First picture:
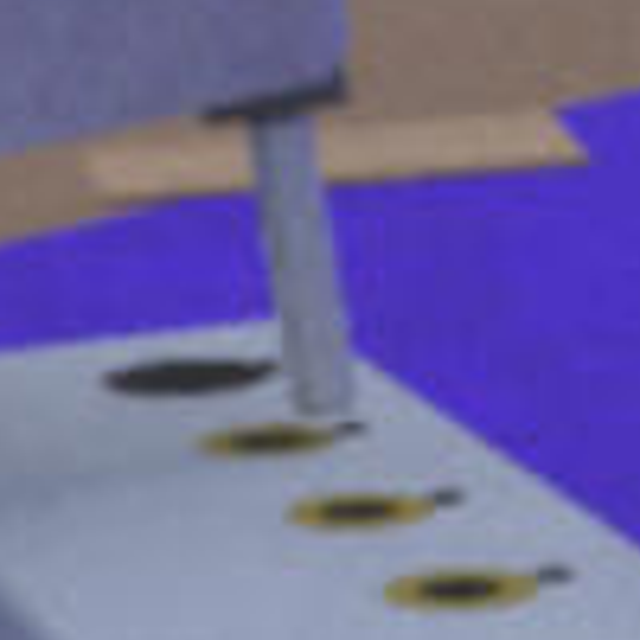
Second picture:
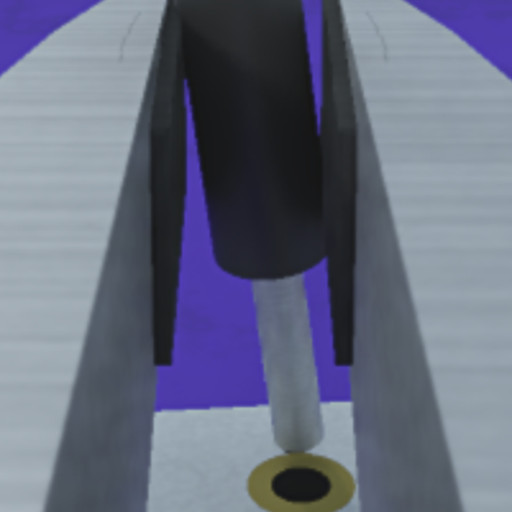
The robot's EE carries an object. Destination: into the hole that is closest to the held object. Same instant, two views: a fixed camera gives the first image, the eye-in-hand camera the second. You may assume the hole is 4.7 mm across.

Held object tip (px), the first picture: [326, 411]
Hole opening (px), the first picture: [267, 441]
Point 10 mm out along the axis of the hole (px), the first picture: [253, 276]
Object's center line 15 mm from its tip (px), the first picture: [284, 161]
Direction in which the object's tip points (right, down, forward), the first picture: [0.16, 0.99, -0.07]
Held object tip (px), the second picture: [300, 441]
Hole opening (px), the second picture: [301, 485]
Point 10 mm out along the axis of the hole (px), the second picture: [302, 372]
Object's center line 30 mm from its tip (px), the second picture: [253, 106]
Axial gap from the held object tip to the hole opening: 1.4 mm
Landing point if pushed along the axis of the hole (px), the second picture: [299, 457]
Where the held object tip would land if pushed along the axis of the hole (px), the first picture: [328, 435]
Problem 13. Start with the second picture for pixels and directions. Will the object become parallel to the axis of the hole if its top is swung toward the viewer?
No
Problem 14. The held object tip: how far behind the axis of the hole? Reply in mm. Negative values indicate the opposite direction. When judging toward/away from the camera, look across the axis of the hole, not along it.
3.7
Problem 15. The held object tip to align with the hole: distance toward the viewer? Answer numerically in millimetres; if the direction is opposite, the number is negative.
3.7
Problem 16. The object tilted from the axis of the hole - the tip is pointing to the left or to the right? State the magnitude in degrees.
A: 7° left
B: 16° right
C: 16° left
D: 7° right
D
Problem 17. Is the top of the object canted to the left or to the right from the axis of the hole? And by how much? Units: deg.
Left, 7°
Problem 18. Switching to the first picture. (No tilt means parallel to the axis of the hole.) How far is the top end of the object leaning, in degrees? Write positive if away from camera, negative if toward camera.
+6°
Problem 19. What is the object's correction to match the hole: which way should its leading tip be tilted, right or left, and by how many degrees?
Left, 5 degrees
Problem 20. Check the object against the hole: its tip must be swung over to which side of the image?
Left
